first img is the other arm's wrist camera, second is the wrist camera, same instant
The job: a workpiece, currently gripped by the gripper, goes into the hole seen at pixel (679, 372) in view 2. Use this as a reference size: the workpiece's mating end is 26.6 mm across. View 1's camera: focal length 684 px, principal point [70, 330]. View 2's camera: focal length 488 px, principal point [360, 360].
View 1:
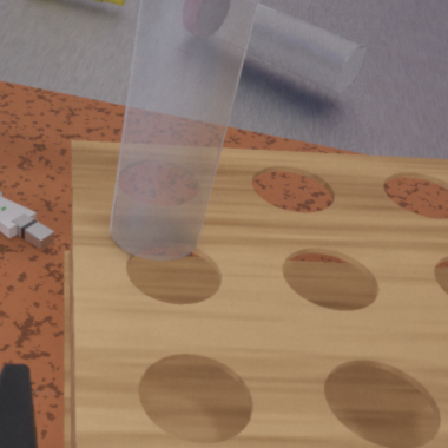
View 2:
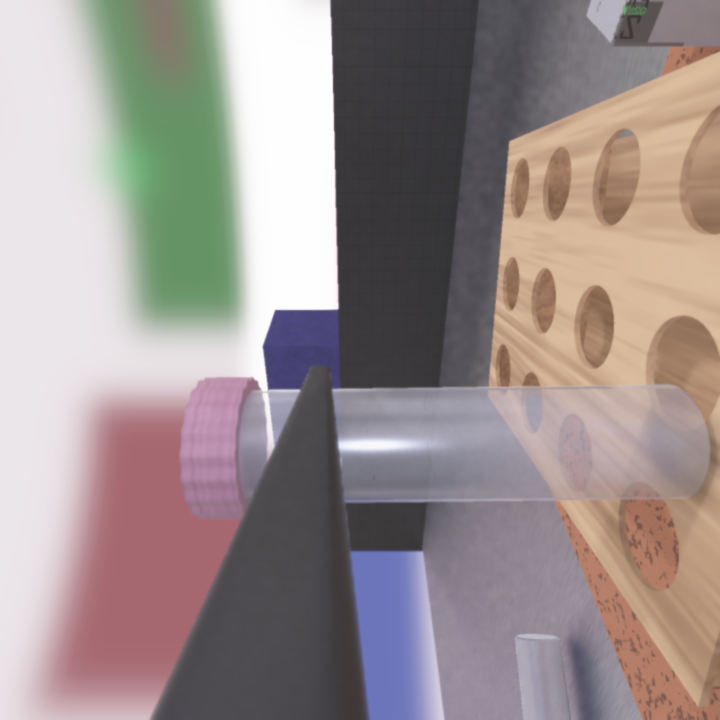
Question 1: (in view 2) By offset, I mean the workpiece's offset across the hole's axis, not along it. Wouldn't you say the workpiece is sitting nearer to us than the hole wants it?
No
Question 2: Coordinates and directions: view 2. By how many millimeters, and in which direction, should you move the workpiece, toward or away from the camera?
1.9 mm toward the camera
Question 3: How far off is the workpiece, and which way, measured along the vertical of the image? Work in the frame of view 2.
15.9 mm toward the bottom
